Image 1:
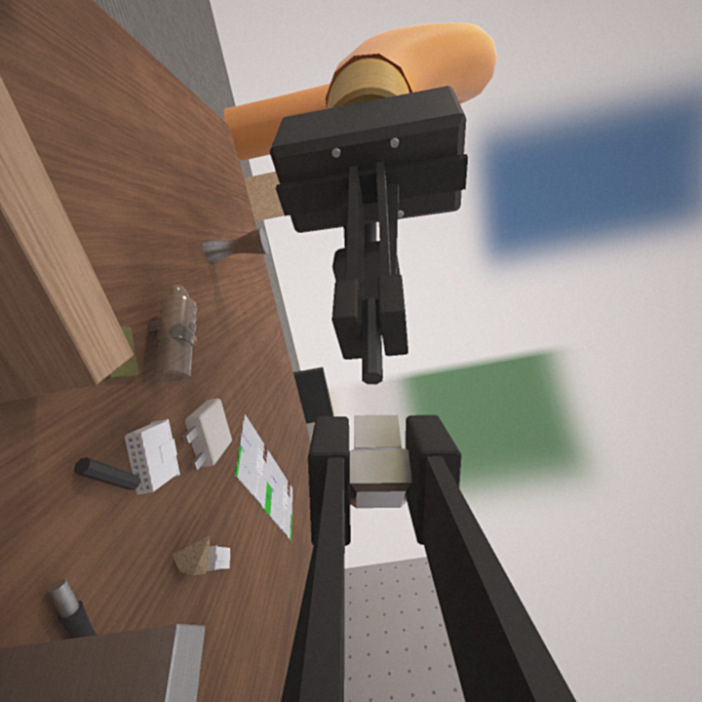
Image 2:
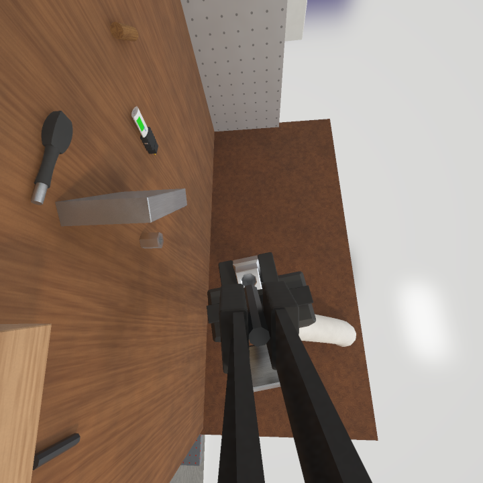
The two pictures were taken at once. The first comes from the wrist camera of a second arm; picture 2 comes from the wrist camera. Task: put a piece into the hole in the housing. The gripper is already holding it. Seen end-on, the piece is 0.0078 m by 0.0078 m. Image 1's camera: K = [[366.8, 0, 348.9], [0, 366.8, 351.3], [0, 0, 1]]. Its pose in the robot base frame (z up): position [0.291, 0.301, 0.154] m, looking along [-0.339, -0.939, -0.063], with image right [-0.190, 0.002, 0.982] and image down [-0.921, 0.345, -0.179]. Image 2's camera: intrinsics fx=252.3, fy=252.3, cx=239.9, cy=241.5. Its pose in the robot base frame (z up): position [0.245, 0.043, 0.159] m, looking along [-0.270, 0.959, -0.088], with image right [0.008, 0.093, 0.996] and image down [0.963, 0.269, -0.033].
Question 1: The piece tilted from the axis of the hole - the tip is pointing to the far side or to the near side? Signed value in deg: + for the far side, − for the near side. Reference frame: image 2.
-1

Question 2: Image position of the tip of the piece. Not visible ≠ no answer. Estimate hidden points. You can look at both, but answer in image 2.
(250, 291)

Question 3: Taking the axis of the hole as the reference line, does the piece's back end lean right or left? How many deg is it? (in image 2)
Right, 3°

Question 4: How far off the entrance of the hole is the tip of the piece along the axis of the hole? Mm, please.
20.5 mm

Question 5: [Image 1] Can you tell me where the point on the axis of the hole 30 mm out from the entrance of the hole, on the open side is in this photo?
(370, 355)

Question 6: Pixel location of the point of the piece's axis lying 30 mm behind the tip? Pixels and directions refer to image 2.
(256, 323)

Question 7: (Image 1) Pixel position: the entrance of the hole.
(374, 425)

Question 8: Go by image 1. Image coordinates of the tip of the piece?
(372, 378)

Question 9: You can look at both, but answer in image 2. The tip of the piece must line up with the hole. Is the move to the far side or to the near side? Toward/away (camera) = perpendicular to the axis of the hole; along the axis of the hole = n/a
Far side

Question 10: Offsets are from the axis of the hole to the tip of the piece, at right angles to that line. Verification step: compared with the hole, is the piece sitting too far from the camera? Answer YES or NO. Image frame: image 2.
NO

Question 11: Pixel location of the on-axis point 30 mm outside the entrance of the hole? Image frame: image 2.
(250, 303)

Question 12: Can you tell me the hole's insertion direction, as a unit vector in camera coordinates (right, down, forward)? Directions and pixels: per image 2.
[0.00, -0.22, 0.98]

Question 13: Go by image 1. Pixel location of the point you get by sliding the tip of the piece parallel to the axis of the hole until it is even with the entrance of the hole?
(375, 428)

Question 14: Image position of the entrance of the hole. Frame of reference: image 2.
(248, 281)

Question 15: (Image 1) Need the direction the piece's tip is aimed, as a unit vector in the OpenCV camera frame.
[-0.03, 0.77, -0.63]

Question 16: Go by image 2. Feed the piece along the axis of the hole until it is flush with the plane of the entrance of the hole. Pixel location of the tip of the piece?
(248, 277)

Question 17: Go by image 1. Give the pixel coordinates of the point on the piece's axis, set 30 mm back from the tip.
(371, 320)
